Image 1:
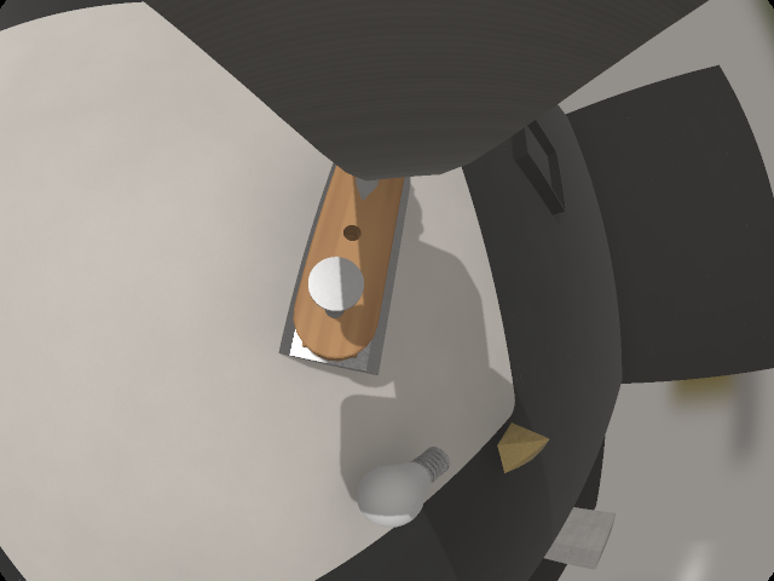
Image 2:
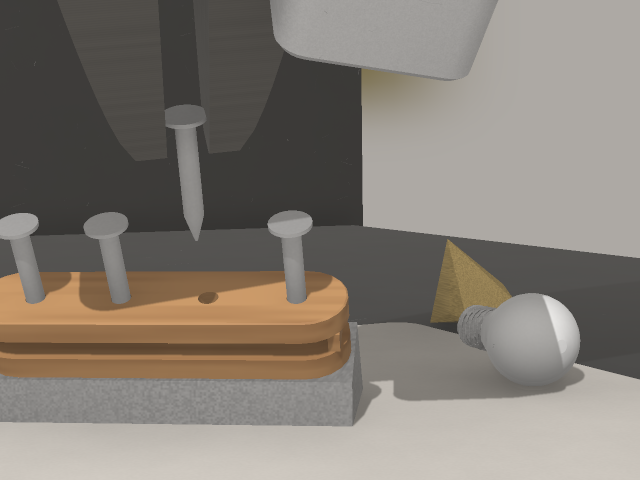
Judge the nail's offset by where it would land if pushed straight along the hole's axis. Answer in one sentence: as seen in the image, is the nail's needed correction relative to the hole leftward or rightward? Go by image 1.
Its needed correction is leftward.
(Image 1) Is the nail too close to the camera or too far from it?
Too far
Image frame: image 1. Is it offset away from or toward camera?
Away
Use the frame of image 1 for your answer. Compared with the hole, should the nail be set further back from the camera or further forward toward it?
Further forward
